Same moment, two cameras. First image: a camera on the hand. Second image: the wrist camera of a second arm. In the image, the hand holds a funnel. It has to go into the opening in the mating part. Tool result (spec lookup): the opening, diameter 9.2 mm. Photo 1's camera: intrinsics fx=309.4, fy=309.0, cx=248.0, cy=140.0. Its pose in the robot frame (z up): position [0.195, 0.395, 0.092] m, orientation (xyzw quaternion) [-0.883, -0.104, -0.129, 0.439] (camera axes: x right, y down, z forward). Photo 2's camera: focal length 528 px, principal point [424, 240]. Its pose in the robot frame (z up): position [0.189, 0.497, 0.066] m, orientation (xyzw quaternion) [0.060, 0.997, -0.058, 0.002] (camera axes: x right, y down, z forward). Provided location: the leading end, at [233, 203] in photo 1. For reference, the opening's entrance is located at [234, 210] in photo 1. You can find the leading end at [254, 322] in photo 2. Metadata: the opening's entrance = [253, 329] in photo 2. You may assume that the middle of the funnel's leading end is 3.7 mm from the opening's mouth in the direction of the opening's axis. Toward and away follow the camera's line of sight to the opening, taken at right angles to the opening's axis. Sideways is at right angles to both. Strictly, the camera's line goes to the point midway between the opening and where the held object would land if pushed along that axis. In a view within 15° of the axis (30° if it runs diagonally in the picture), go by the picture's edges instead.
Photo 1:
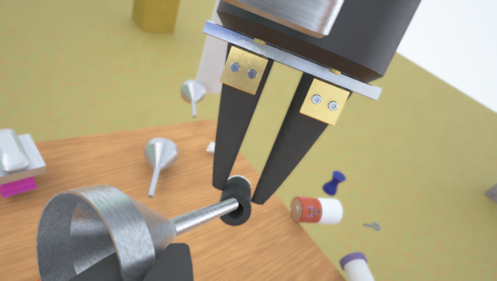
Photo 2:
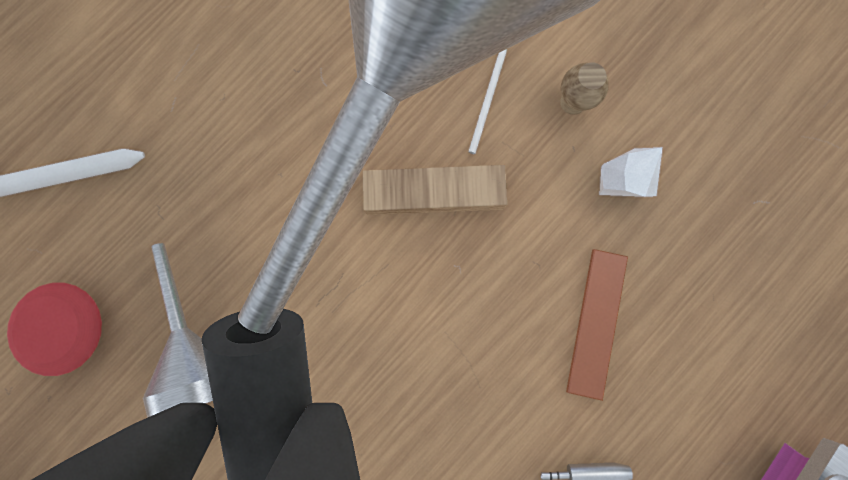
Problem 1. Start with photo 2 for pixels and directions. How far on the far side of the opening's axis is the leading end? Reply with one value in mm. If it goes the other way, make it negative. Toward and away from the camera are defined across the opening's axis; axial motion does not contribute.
-5
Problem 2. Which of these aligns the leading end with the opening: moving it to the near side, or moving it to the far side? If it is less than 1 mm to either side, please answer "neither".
far side
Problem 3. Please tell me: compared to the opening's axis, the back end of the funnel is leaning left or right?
right
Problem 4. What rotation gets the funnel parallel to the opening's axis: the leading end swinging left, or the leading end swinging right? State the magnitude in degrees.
31° right
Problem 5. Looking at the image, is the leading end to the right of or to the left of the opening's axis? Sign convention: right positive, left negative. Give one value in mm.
0
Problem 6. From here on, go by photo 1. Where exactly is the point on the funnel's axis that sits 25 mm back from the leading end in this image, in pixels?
[199, 217]
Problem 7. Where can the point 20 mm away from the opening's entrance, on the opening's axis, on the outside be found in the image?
[232, 228]
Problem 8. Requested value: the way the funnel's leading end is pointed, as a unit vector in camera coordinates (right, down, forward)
[0.52, -0.05, 0.85]
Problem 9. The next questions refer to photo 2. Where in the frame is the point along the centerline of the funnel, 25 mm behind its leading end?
[325, 190]
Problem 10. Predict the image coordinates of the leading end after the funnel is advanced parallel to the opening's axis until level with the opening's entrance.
[257, 342]
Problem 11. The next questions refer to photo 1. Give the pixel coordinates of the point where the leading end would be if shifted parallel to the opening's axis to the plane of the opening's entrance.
[233, 201]
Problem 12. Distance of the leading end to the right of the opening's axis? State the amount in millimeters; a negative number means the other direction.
-1
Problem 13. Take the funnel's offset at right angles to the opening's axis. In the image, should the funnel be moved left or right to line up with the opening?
Right
